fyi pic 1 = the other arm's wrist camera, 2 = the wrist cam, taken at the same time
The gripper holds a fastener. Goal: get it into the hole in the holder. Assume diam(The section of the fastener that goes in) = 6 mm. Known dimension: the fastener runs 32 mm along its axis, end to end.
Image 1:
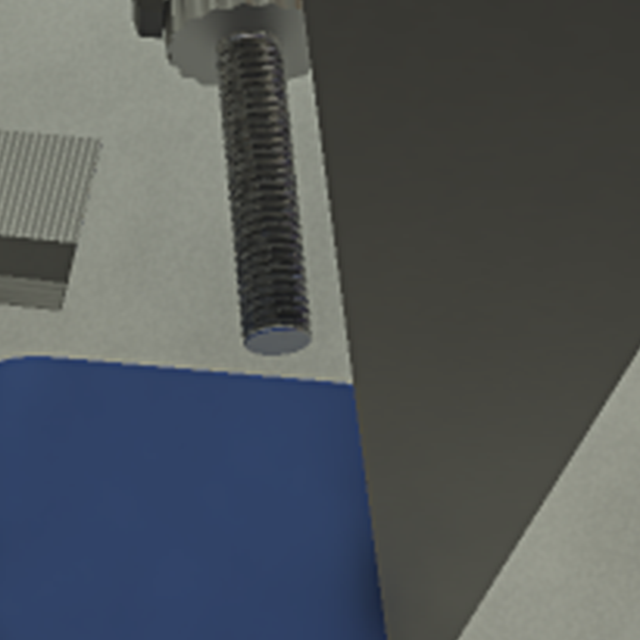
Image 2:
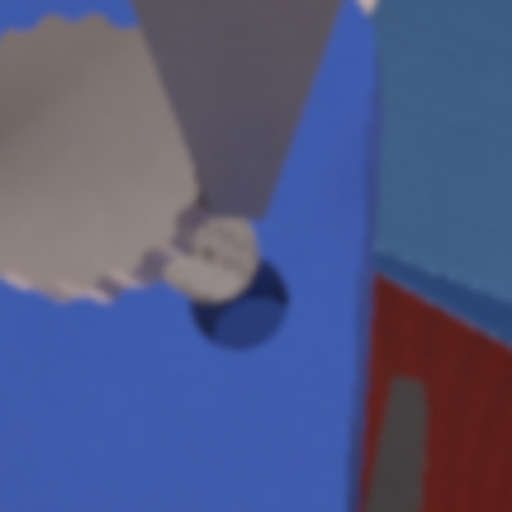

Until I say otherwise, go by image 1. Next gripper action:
Swing the fastener's tail end 9 degrees to the right, pivoting on its tip. Shift the fastener 0.8 mm to the right and 0.9 mm nearer to the camera. Then slide it straight in.
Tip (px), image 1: (277, 343)
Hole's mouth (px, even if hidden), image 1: (279, 480)
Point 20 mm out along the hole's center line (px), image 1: (293, 254)
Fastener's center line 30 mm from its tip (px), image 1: (246, 22)
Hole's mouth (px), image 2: (238, 301)
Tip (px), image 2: (212, 254)
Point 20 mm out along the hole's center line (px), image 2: (214, 248)
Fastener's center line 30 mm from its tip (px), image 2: (77, 157)
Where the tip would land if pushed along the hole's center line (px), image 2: (227, 286)
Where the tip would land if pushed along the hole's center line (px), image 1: (268, 483)
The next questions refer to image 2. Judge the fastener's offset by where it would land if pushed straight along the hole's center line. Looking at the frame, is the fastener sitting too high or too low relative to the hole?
Too high
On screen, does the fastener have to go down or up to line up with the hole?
Down
